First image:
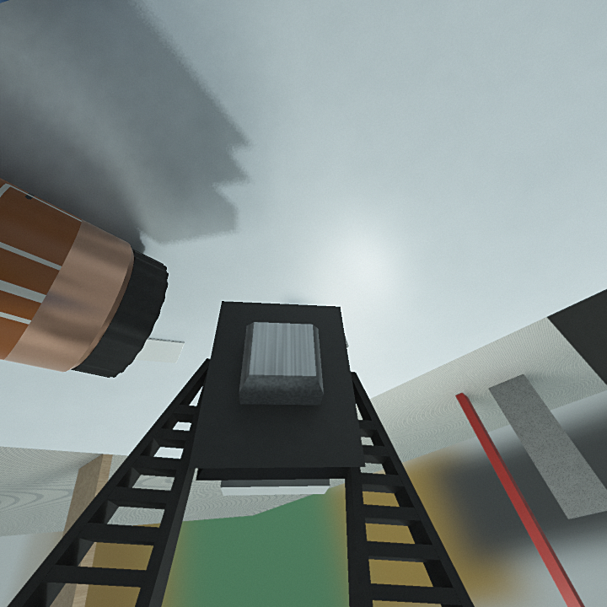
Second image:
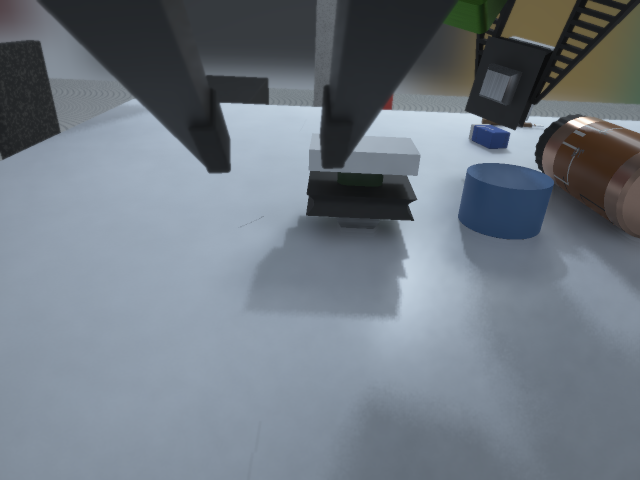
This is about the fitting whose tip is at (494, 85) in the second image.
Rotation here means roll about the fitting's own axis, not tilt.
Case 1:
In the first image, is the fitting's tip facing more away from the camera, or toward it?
Toward
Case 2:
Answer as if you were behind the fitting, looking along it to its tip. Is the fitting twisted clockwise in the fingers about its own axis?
Yes
